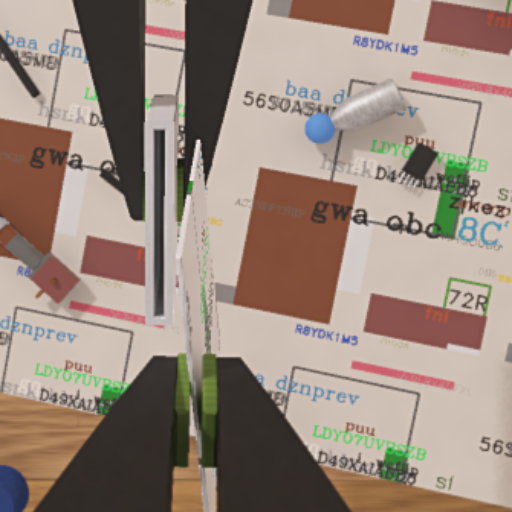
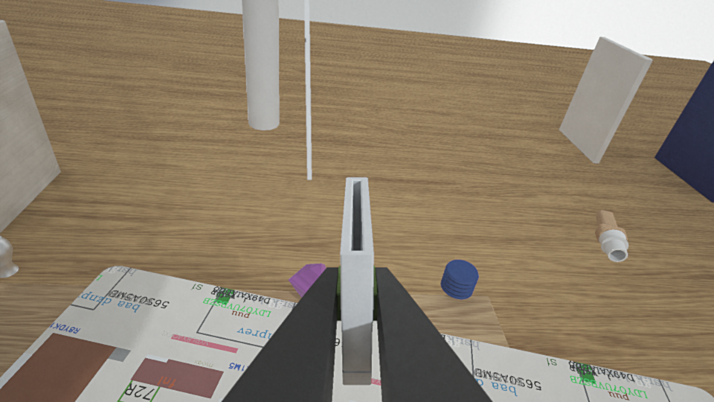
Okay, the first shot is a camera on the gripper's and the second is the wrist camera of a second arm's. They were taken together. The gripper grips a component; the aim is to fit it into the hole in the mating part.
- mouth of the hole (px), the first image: [159, 227]
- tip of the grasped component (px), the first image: [208, 241]
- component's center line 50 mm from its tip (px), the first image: [202, 321]
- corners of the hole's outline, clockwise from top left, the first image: [154, 130], [164, 130], [164, 317], [154, 317]
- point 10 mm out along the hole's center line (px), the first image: [157, 239]
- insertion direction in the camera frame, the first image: [0.02, -0.30, 0.95]
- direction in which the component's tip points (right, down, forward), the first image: [0.05, -0.28, 0.96]
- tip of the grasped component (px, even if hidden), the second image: [309, 148]
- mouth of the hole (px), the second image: [356, 207]
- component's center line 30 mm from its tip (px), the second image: [307, 35]
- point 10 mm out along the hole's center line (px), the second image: [356, 176]
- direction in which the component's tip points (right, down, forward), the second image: [-0.03, 0.93, 0.38]
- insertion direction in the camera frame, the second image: [0.00, 0.93, 0.36]
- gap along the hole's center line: 19 mm
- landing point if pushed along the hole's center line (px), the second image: [311, 211]
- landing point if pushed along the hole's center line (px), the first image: [208, 217]

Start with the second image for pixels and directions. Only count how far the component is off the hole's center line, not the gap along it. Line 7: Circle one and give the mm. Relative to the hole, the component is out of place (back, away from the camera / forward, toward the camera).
Forward, toward the camera, 2 mm

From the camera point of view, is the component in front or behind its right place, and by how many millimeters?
In front, 2 mm

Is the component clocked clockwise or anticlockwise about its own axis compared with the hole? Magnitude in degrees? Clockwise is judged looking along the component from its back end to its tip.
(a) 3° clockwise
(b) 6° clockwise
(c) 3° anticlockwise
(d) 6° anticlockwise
d

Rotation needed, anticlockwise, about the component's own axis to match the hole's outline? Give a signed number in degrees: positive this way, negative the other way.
-6

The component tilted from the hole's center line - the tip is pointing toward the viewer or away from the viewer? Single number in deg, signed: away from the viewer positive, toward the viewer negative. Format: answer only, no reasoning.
+1

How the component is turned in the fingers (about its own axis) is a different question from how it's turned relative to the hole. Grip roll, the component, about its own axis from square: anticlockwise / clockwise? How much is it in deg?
anticlockwise, 6°

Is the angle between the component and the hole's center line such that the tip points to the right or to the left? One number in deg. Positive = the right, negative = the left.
-2

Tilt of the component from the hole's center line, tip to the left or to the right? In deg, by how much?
left, 2°

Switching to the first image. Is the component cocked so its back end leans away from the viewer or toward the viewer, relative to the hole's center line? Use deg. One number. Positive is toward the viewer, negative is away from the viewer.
+1
